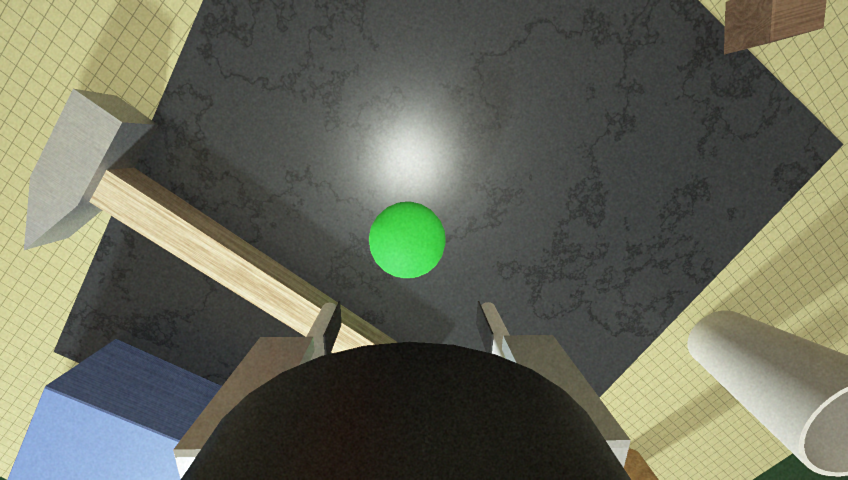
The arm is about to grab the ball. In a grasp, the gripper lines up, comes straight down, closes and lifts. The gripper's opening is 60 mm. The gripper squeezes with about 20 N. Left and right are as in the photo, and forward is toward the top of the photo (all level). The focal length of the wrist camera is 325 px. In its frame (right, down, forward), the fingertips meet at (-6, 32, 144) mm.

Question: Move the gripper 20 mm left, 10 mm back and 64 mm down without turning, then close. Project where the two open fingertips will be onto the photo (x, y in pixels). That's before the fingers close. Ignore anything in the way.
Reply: (330, 277) and (425, 277)

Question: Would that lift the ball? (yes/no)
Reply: no
